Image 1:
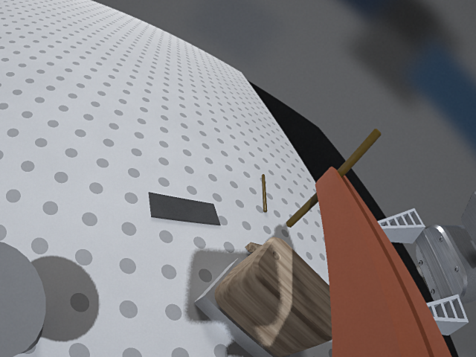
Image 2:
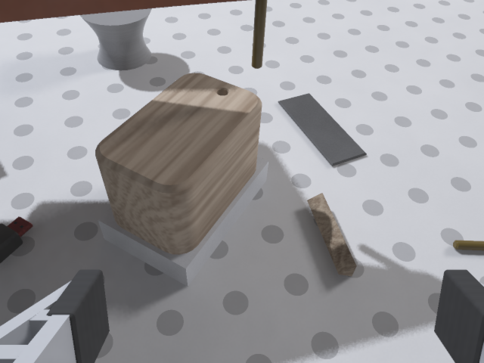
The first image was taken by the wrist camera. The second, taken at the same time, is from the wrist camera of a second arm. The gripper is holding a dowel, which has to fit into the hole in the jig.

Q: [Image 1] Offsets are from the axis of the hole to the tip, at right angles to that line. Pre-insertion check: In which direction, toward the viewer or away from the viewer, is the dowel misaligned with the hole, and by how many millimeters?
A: Away from the viewer, 9.4 mm
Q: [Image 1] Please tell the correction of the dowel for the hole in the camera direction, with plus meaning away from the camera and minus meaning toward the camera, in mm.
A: -9.4 mm
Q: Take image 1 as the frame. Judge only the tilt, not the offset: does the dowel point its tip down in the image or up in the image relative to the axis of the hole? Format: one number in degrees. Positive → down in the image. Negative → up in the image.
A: 2
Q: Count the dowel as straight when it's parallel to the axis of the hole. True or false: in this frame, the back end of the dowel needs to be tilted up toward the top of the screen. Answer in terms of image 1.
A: False
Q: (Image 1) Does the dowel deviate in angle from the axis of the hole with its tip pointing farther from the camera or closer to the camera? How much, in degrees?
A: farther, 2°
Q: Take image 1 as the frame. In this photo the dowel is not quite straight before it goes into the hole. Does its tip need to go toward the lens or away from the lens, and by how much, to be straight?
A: Toward the lens, 2°
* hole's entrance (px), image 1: (276, 255)
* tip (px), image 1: (288, 225)
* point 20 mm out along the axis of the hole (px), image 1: (304, 234)
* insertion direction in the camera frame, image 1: [-0.57, 0.67, 0.48]
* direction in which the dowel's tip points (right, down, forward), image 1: [-0.52, 0.69, 0.50]
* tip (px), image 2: (256, 67)
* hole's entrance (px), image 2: (222, 91)
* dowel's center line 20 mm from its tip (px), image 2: (260, 14)
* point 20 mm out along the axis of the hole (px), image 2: (222, 45)
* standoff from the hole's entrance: 11.3 mm
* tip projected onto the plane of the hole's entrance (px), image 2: (254, 91)
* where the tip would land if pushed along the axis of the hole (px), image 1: (274, 236)
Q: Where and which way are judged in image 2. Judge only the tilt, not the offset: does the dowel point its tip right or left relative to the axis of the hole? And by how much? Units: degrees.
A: 0°
